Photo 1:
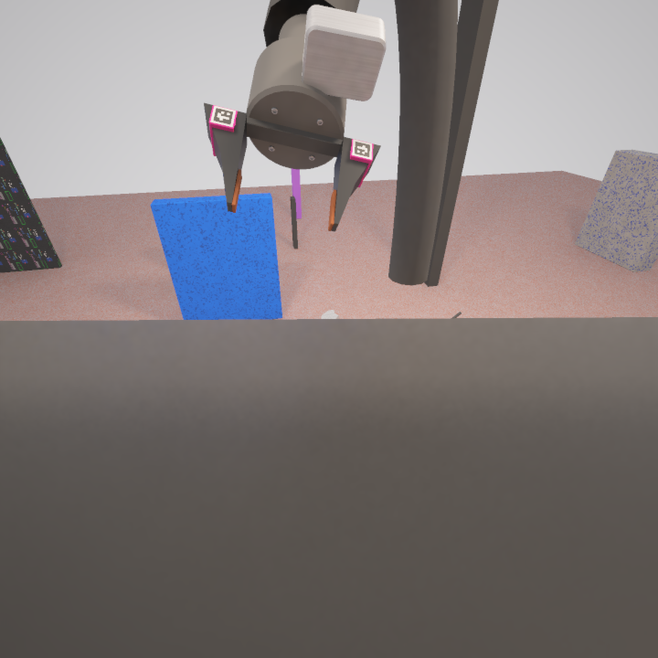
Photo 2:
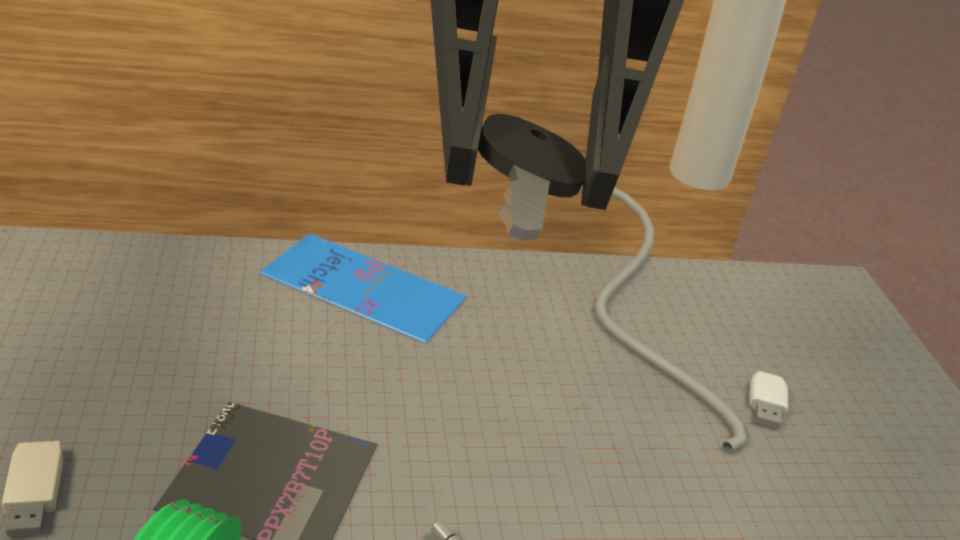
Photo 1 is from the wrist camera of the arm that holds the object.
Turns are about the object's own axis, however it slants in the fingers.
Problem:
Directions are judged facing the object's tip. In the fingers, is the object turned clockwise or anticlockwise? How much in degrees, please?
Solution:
15 deg clockwise
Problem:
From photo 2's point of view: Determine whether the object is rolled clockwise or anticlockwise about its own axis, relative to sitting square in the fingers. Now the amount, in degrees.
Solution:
15 deg clockwise
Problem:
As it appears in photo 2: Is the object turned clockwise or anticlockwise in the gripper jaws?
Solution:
clockwise
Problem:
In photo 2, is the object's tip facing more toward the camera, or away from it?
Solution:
toward
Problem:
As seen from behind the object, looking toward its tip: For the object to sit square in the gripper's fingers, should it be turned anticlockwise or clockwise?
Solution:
clockwise
